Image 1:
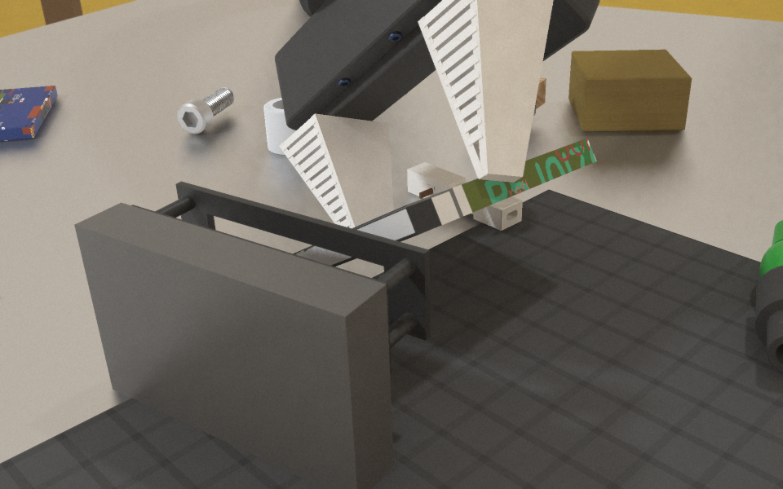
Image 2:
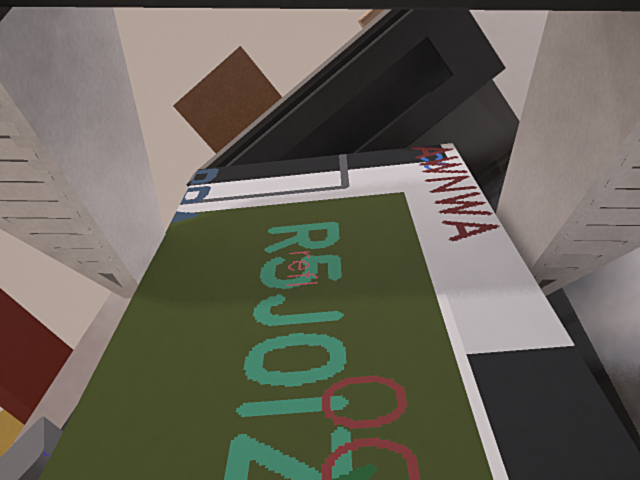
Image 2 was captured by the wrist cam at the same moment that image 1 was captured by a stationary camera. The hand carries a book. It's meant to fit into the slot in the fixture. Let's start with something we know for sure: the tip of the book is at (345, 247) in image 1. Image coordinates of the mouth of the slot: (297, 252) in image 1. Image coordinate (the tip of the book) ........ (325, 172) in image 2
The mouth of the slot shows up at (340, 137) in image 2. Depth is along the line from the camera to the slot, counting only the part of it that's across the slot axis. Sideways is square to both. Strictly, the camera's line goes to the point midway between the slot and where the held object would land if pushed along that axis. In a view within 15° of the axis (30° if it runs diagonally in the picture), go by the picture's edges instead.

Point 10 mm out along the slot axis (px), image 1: (316, 240)
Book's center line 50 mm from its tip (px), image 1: (442, 208)
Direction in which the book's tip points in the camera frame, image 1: [-0.67, 0.28, -0.69]
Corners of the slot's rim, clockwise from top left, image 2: (233, 196), (427, 36), (453, 74), (262, 228)
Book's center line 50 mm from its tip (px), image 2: (326, 278)
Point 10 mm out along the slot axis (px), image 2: (344, 143)
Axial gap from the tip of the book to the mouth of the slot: 13.8 mm
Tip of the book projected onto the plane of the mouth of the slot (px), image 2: (321, 161)
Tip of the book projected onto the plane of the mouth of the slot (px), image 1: (319, 265)
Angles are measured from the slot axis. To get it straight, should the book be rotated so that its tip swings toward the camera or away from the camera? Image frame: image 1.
Toward the camera
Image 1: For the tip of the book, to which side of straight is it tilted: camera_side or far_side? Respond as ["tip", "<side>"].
["tip", "far_side"]
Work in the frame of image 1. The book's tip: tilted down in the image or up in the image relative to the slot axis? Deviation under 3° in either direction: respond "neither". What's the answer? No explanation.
Up
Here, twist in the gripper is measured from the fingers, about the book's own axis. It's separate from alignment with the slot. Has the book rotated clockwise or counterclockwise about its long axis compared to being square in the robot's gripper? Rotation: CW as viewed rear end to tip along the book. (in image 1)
Counterclockwise
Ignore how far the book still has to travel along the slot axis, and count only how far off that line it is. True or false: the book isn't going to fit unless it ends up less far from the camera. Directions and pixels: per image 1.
False
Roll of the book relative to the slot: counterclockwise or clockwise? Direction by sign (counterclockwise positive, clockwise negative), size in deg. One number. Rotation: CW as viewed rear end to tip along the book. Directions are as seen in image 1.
-32.3
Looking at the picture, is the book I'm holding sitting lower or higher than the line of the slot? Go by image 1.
lower
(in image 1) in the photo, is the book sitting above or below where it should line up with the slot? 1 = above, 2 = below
2
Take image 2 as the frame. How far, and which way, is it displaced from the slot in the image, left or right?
5.5 mm left
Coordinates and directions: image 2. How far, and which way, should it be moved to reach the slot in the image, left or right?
5.5 mm right
